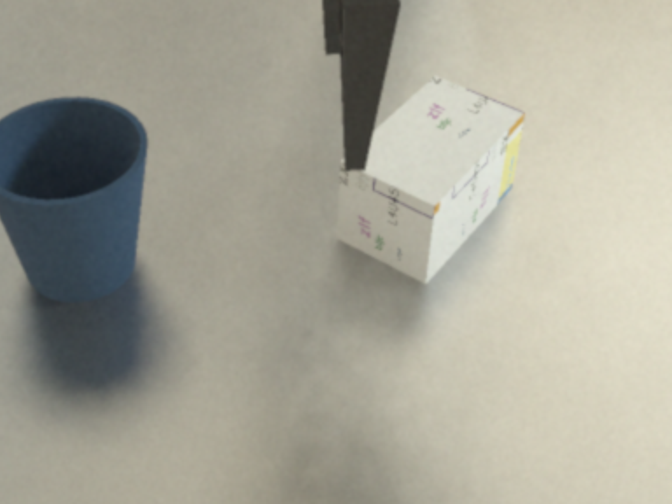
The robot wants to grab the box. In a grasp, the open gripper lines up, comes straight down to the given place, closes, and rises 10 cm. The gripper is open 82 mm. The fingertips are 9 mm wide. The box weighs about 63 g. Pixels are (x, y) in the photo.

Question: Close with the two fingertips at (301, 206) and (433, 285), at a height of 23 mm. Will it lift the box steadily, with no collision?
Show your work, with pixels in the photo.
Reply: Way in: clear.
Between the pads: nothing. They close 8 mm to the side of it.
Answer: No
